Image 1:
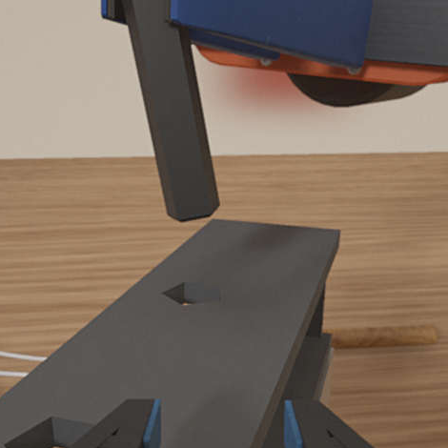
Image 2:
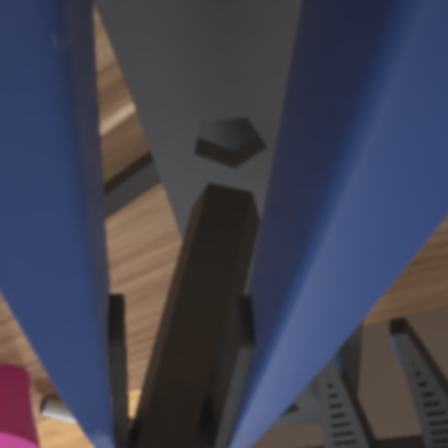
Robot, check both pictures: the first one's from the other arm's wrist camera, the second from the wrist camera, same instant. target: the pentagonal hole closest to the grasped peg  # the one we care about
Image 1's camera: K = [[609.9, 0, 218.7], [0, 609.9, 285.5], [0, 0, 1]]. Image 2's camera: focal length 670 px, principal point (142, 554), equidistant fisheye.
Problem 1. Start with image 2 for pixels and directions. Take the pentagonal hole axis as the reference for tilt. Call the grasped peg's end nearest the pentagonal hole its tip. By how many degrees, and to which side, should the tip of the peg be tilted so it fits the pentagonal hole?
10.7° to the left

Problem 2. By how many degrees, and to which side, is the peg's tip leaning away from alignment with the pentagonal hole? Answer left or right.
10.7 degrees, right

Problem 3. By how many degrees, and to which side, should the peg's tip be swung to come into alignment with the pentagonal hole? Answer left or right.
10.7 degrees, left

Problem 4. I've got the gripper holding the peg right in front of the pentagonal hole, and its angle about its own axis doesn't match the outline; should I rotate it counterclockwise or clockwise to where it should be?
Rotate it 14.8° counterclockwise.

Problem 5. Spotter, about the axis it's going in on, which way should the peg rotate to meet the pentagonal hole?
Counterclockwise

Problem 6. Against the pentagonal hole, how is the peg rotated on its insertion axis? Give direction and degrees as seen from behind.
Clockwise 14.8°

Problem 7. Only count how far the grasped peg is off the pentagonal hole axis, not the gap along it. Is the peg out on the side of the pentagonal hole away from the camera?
No

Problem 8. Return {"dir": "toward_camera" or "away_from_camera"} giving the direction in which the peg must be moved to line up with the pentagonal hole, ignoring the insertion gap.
{"dir": "away_from_camera"}

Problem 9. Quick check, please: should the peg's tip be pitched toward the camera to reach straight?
No
